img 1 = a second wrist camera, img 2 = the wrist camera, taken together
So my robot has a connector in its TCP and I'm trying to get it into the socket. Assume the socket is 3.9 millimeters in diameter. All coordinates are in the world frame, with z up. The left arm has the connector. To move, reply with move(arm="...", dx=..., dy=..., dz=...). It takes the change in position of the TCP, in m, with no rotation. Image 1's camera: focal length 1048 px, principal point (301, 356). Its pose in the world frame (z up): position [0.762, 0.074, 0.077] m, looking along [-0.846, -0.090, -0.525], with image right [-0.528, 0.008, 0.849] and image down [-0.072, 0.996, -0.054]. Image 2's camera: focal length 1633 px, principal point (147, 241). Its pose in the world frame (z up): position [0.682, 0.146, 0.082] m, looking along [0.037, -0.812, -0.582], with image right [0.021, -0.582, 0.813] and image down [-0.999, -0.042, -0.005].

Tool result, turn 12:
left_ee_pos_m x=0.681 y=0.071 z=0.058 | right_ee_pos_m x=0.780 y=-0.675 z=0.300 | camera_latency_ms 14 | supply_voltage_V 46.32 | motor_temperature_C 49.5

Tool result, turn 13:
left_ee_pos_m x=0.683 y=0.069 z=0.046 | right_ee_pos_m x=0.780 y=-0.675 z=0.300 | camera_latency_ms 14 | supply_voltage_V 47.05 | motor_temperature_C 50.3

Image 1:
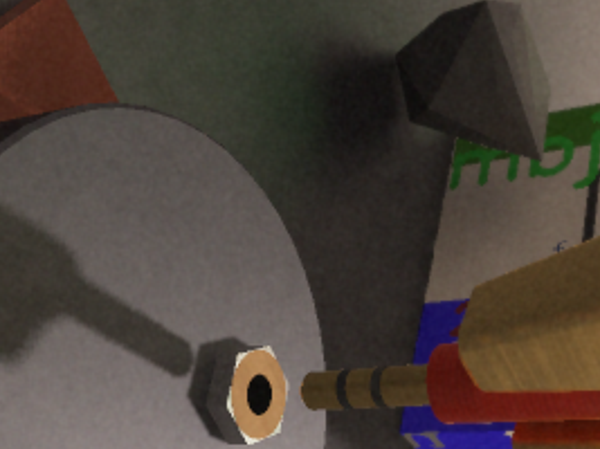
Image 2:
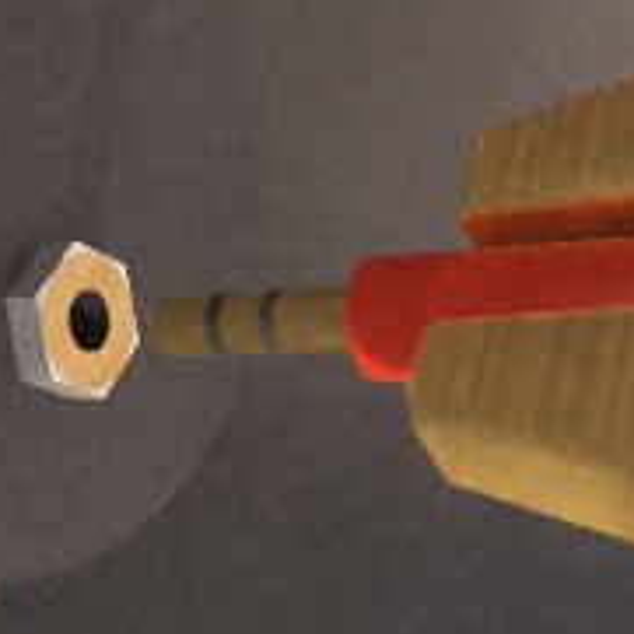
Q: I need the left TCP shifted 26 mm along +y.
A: move(arm="left", dx=0.000, dy=0.026, dz=0.000)
